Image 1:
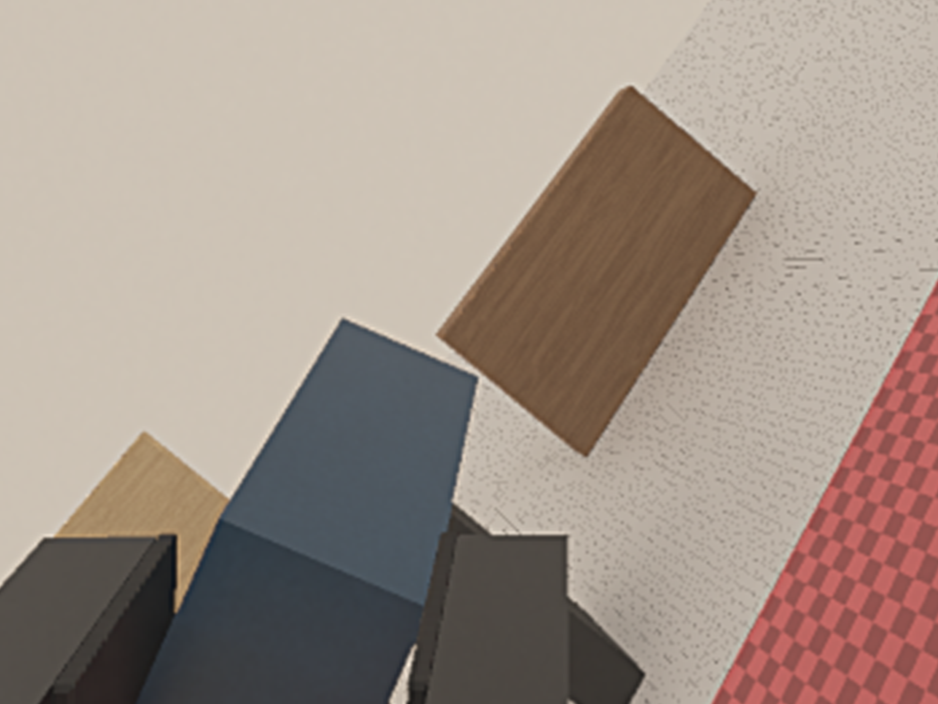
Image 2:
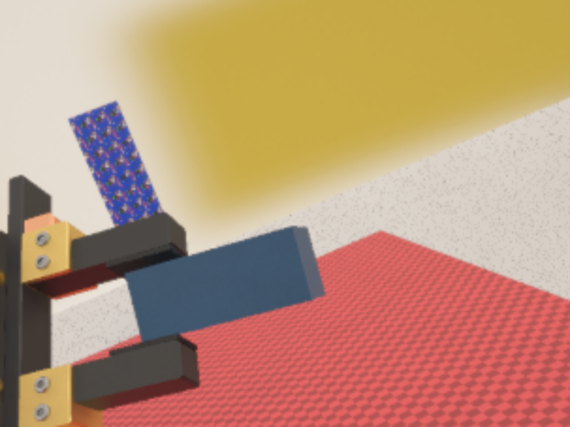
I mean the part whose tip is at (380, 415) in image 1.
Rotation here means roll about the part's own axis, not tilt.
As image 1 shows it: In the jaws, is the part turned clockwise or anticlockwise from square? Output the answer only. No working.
clockwise

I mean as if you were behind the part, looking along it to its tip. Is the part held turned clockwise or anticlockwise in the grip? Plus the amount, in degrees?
23° clockwise

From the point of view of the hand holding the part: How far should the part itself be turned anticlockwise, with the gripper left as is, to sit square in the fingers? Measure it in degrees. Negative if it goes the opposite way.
+23

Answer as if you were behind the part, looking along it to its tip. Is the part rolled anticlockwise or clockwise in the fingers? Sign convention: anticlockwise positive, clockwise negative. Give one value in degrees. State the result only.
-23
